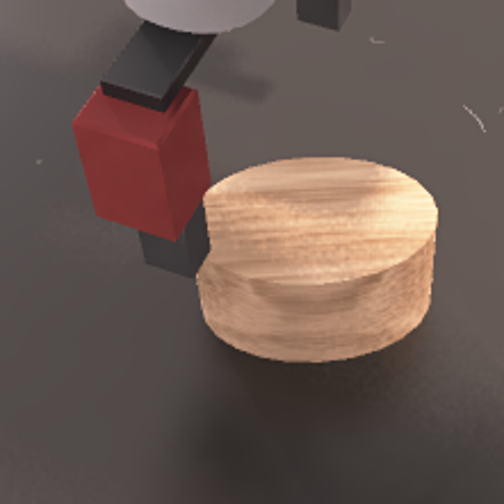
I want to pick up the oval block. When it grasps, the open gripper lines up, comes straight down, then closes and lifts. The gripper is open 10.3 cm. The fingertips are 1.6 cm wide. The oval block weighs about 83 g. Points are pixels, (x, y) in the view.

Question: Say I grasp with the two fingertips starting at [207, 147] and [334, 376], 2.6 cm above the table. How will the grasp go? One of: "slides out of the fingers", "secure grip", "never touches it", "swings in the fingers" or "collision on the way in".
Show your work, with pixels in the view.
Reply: Way in: clear.
The fingers overlap it by 1.8 cm from their tips.
Width at the pads: 5.1 cm
Once gripped, the pads press on it about 10° from head-on.
Weight: about 83 g
Center of mass: [315, 260], 1.5 cm horizontally from the middle of where it's gripped
The pads can hold that.
Answer: secure grip
